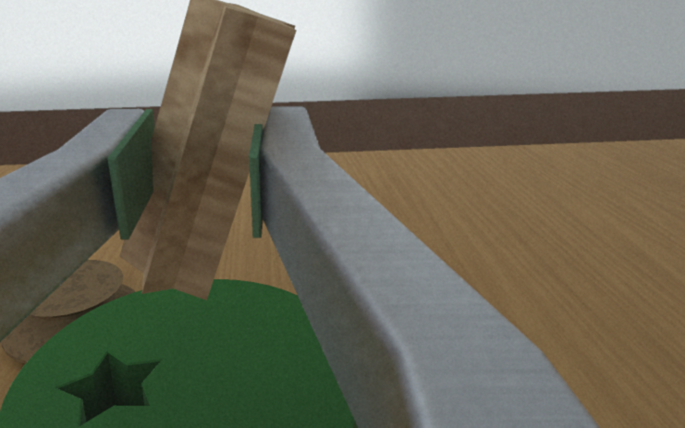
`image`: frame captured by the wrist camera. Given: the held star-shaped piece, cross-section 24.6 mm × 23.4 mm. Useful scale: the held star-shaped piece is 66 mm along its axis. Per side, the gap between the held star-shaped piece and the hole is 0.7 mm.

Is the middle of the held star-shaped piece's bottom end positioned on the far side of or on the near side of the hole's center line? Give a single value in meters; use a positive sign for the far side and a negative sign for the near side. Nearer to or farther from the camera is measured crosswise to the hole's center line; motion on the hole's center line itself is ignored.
-0.0068
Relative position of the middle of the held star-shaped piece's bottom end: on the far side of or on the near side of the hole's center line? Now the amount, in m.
0.0068 m to the near side
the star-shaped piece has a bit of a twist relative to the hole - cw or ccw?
cw
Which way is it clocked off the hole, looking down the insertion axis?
Clockwise
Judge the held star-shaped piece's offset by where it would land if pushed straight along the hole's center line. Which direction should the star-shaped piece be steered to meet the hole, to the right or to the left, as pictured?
It should be steered to the left.
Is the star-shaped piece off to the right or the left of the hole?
It's off to the right.
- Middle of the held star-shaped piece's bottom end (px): [170, 271]
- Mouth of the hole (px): [111, 383]
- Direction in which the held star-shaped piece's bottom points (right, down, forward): [-0.32, 0.91, 0.27]
